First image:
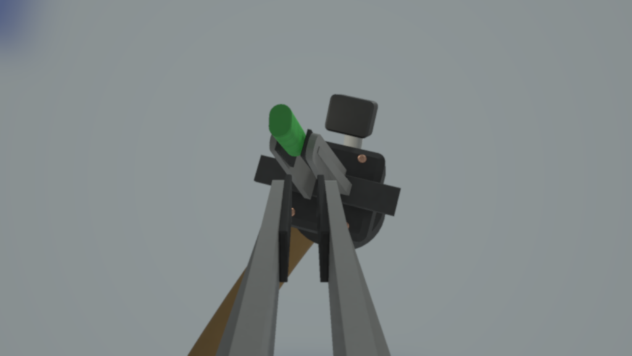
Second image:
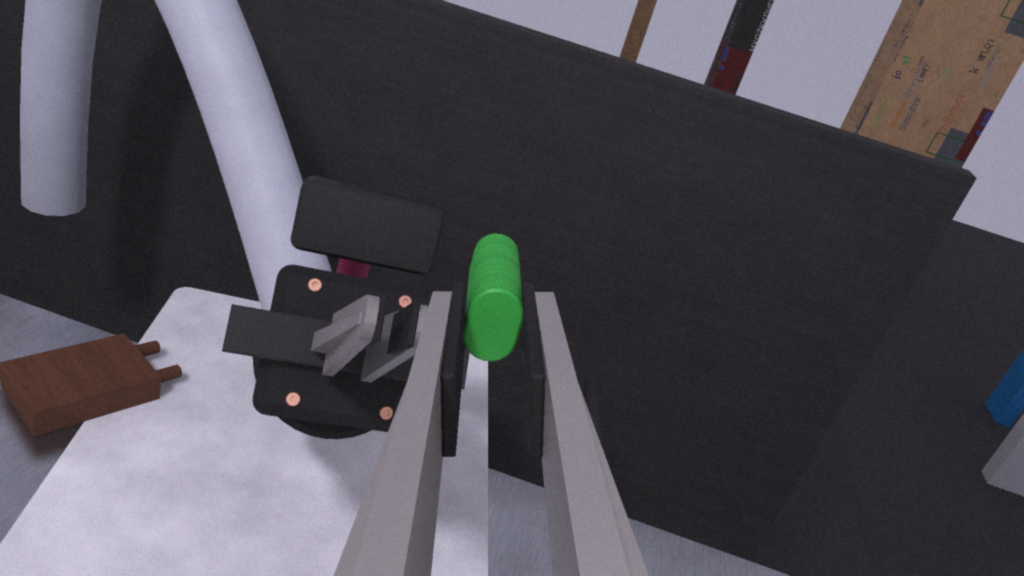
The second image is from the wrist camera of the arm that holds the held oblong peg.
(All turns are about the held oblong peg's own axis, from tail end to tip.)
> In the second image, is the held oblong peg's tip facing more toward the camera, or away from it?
away

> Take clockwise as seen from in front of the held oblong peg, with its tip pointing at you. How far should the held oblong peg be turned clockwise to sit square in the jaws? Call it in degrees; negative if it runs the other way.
14
